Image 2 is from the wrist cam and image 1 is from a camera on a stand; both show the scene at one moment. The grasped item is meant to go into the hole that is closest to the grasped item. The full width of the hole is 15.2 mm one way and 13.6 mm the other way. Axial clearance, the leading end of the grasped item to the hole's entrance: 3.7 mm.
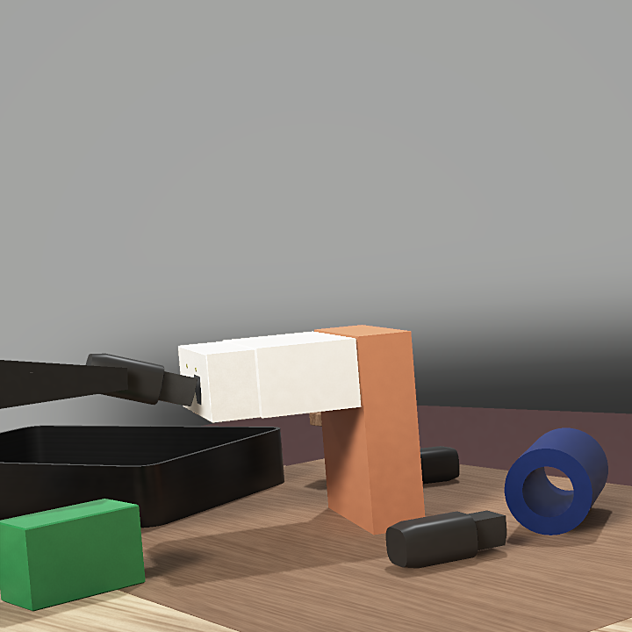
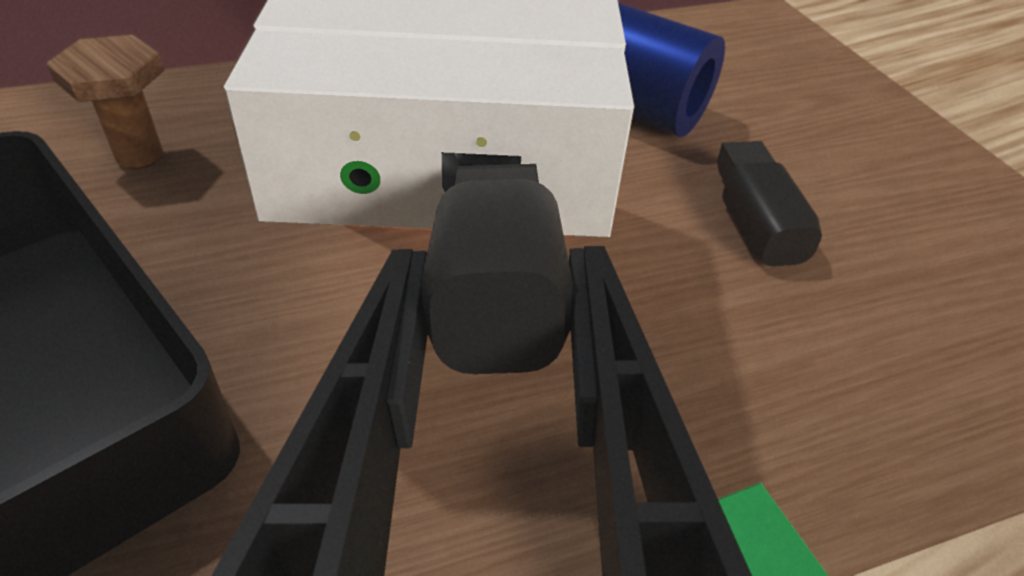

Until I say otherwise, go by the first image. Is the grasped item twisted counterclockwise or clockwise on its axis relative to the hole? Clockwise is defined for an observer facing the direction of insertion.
Counterclockwise

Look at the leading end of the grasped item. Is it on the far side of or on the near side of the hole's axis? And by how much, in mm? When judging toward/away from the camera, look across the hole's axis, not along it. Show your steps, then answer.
The first image: leading end at [191, 392], hole at [198, 389]
The second image: leading end at [498, 197], hole at [480, 183]
Let g be the gap along the axis, d the offset away from the first image's camera, and s the offset downward in the first image
s ≈ 0.8 mm
In the first image it looks 3.0 mm out along the axis: 0.98 g + 0.18 d = 3.0
In the second image it looks 3.6 mm across the axis (right is positive): -0.99 d + 0.15 s = 3.6
Solving: g = 3.7 mm, d = -3.5 mm
Answer: 3.5 mm to the near side

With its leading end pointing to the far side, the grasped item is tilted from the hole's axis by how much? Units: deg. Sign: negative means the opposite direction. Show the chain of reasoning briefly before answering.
If it were straight, the grasped item would be seen about 80° from end-on
It's seen about 78° from end-on
Its back end leans 80 - 78 = 2° to the near side, so its leading end points to the far side
Answer: 2

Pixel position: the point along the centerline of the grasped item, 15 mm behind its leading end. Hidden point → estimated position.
[160, 385]

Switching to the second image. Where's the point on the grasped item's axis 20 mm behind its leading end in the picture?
[498, 238]

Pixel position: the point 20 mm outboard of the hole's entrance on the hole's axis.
[475, 251]

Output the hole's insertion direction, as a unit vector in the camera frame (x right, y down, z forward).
[0.02, -0.71, 0.70]

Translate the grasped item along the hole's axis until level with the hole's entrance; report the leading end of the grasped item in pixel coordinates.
[499, 185]

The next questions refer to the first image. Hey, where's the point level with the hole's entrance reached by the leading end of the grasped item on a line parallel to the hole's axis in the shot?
[199, 391]
